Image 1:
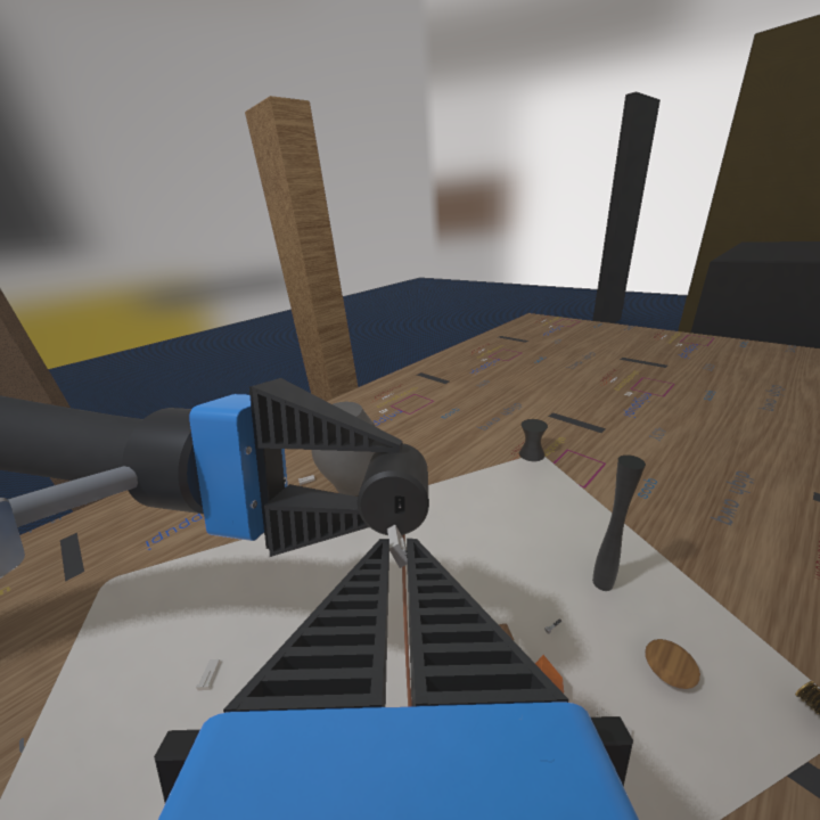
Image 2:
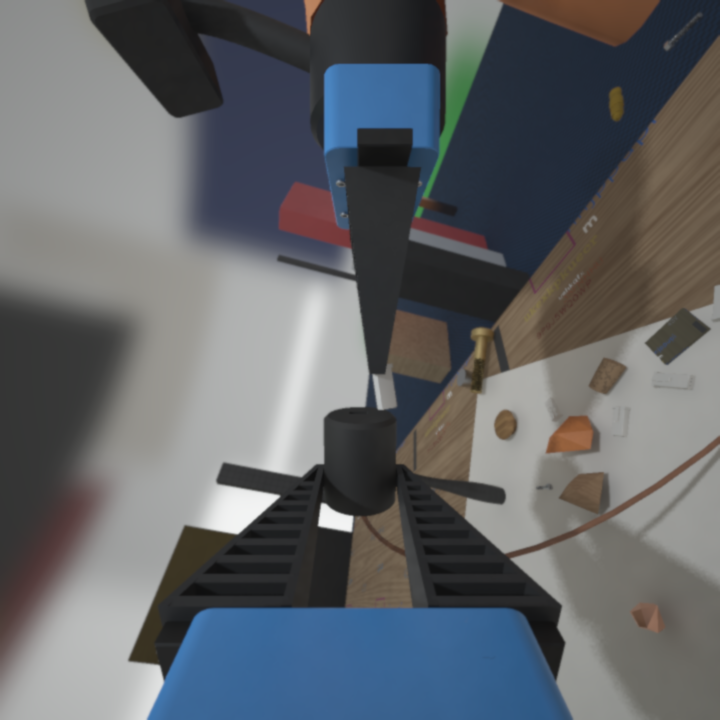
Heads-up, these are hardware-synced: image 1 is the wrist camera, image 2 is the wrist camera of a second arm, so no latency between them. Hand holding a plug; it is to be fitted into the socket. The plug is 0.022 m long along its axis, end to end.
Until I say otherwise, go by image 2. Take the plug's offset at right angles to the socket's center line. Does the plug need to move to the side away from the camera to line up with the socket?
Yes
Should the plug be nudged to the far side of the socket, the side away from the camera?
Yes
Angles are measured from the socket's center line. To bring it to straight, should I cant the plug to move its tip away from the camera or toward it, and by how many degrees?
Tip away from the camera, 8°
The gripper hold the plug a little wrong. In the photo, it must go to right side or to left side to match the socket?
Left side
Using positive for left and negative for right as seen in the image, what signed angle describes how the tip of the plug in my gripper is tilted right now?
-9°
